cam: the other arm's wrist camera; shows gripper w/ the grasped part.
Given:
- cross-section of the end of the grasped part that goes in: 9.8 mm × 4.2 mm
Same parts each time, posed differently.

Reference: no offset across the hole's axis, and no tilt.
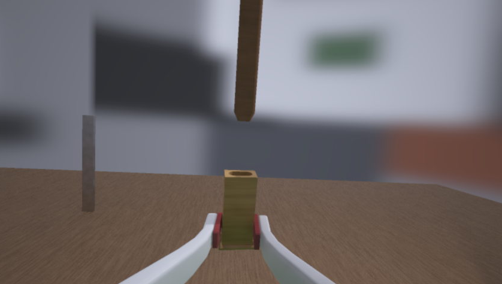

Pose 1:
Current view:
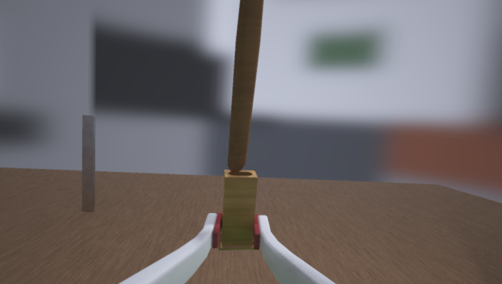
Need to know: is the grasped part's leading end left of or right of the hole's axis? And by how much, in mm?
Left, 2.2 mm
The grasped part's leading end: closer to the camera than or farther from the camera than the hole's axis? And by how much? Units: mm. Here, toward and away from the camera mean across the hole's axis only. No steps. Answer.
Farther, 2.3 mm
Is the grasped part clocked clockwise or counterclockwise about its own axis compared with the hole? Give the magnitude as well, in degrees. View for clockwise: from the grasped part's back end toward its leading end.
Counterclockwise, 25 degrees
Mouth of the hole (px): [240, 173]
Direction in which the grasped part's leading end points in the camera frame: [-0.10, 0.83, 0.54]

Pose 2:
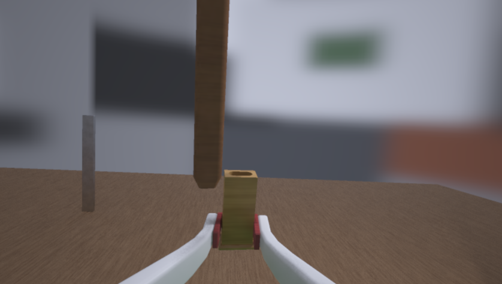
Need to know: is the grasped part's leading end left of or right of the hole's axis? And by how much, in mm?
Left, 13.4 mm
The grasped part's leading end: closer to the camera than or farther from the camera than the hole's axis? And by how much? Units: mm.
Closer, 31.7 mm
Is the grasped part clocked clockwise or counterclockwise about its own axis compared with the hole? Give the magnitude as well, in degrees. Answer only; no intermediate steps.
Counterclockwise, 5 degrees
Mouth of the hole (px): [240, 173]
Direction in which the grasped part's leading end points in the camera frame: [-0.07, 0.97, 0.22]

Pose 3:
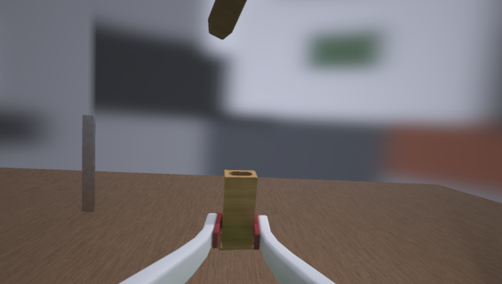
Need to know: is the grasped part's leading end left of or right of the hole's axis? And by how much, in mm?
Left, 13.4 mm
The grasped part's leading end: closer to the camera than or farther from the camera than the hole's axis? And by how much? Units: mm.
Closer, 14.3 mm
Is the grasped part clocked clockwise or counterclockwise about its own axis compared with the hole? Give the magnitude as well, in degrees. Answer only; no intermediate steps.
Counterclockwise, 7 degrees
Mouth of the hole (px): [240, 173]
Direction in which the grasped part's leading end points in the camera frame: [-0.47, 0.69, 0.54]

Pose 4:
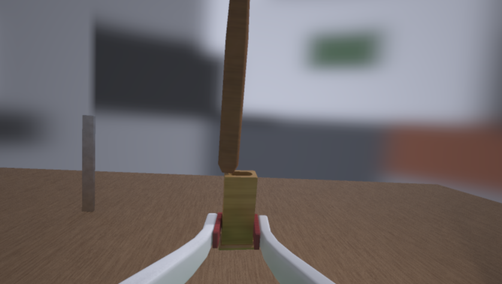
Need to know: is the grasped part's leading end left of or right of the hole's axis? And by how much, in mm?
Left, 6.3 mm
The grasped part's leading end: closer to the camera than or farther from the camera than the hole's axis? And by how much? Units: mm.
Closer, 0.8 mm
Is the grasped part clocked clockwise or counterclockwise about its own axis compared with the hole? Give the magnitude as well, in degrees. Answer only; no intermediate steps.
Clockwise, 8 degrees
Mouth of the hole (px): [240, 173]
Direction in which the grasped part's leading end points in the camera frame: [-0.09, 0.97, 0.24]

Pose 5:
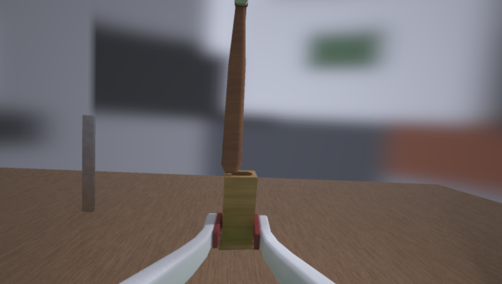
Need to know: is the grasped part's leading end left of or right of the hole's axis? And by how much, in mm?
Left, 4.7 mm
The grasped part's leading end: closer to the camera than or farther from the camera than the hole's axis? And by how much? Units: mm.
Closer, 2.8 mm
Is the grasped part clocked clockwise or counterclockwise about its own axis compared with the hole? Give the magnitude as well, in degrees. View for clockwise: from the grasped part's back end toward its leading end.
Clockwise, 16 degrees
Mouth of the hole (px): [240, 173]
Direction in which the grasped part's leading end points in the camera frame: [-0.03, 0.95, -0.30]

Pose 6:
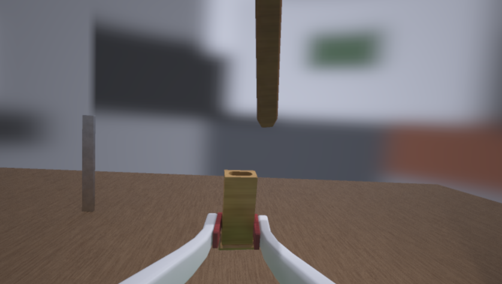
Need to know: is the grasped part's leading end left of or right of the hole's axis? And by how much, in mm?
Right, 11.2 mm
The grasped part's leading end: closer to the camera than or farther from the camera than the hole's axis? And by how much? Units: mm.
Farther, 1.5 mm
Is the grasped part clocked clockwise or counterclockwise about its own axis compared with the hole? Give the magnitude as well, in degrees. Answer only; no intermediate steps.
0 degrees
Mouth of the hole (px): [240, 173]
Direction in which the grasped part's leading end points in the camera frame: [0.03, 0.83, 0.55]

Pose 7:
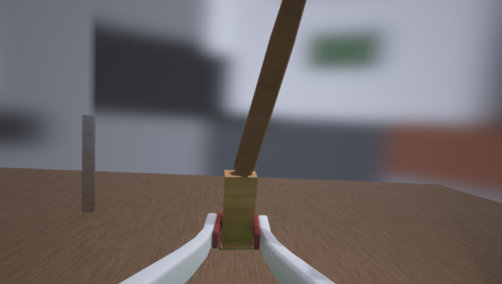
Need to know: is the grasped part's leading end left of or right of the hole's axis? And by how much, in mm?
Right, 0.6 mm
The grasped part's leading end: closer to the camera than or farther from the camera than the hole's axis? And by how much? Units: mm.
Closer, 5.5 mm
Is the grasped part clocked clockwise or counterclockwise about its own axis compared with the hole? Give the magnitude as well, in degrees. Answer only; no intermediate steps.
0 degrees
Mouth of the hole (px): [240, 173]
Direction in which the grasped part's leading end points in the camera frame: [-0.27, 0.90, 0.35]
